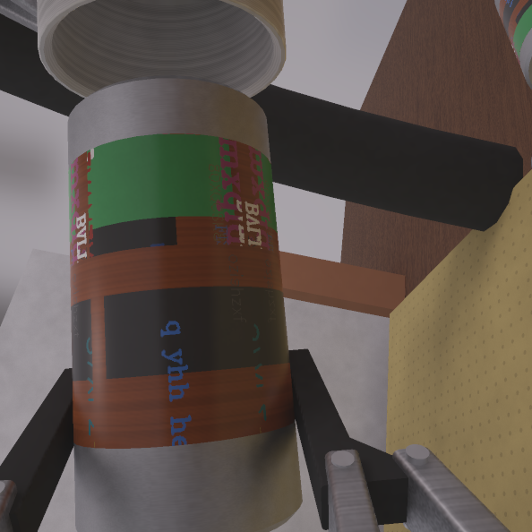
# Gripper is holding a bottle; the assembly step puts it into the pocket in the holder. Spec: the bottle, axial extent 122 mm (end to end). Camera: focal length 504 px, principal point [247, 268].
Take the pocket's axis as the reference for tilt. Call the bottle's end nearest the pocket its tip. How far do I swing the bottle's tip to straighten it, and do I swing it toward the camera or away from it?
4°, toward the camera
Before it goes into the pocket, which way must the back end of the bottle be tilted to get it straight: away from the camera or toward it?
The back end must be tilted 4° away from the camera.
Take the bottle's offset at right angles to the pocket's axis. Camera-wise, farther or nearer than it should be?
Farther
